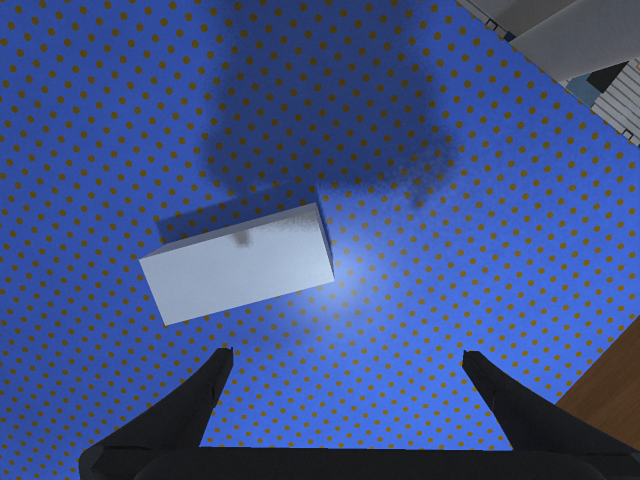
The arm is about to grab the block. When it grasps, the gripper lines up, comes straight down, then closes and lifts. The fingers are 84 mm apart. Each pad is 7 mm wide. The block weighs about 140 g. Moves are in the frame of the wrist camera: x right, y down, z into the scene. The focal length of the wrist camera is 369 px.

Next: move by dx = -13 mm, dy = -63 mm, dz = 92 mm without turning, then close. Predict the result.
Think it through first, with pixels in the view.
Open fingertips: (246, 206) and (383, 208)
Their height above the table: 5 mm
Way in: clear.
The fingers overlap it by 33 mm from their tips.
They meet a corner or a slope.
That's too steep for friction to hold.
Answer: It slips out as the fingers close.

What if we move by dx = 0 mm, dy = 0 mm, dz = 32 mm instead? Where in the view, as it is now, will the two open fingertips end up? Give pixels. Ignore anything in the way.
(250, 334) and (435, 336)
